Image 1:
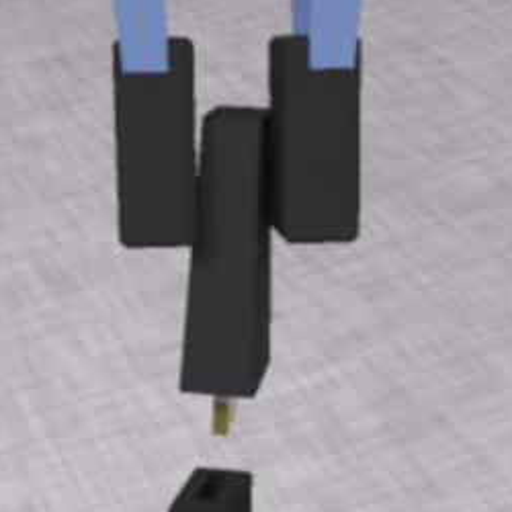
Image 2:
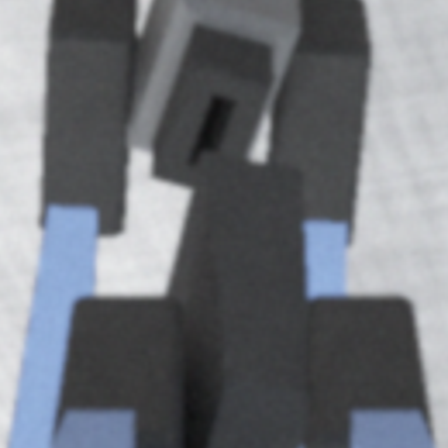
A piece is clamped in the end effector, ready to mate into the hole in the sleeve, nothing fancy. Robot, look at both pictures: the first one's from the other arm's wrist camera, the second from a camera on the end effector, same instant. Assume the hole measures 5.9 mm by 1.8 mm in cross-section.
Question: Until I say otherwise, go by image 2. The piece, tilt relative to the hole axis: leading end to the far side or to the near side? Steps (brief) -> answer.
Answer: If it were straight, the piece would be seen about 30° from end-on
It's seen about 29° from end-on
Its back end leans 30 - 29 = 1° to the near side, so its leading end points to the far side
So: far side

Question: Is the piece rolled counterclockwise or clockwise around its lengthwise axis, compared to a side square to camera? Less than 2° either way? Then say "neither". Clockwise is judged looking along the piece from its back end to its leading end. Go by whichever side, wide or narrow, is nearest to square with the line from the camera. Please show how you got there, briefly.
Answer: Across its leading end, its midline runs from (217, 204) to (237, 207)
Square to the camera, that would run from (217, 207) to (238, 205)
So it's rolled about 18° clockwise
So: clockwise

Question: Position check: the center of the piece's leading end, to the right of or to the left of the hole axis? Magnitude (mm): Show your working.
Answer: Leading end at (227, 206), hole at (211, 133)
Gap along the axis ≈ 7.0 mm
Pushed straight in, it lands at (227, 155)
Its miss has a component of 15.8 px right
Scale that way ≈ 14.38 px/mm
Offset = 15.8 / 14.38 = 1.1 mm
So: 1.1 mm right

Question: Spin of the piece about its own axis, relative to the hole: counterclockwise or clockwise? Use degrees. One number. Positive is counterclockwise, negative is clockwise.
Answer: 5

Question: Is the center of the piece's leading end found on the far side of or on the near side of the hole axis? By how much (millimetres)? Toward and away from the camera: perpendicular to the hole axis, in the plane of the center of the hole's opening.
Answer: 1.8 mm to the far side

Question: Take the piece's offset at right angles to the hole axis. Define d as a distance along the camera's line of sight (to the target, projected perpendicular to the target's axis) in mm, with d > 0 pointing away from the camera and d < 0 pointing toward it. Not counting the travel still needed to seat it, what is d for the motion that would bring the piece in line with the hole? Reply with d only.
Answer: -1.8

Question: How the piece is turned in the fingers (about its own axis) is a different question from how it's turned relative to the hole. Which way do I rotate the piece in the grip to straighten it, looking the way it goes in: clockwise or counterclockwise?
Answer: counterclockwise

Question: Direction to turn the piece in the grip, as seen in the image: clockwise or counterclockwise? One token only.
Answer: counterclockwise

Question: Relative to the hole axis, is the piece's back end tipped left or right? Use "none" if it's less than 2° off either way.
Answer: right

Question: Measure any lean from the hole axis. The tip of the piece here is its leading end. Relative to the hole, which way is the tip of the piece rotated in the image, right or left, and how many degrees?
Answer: Left, 3 degrees
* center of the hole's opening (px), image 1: (211, 487)
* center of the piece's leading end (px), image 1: (223, 426)
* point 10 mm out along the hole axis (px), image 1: (210, 389)
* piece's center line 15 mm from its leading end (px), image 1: (231, 269)
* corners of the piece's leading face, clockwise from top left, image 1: (220, 416), (235, 417), (227, 436), (211, 435)
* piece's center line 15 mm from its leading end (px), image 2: (239, 323)
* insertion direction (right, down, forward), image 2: [0.00, -0.43, 0.90]
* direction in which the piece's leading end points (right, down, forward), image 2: [-0.05, -0.40, 0.91]
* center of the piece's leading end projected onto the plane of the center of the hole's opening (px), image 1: (224, 494)

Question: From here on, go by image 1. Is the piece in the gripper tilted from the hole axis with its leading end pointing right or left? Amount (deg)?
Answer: 3° left

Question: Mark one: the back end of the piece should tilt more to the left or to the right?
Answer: left
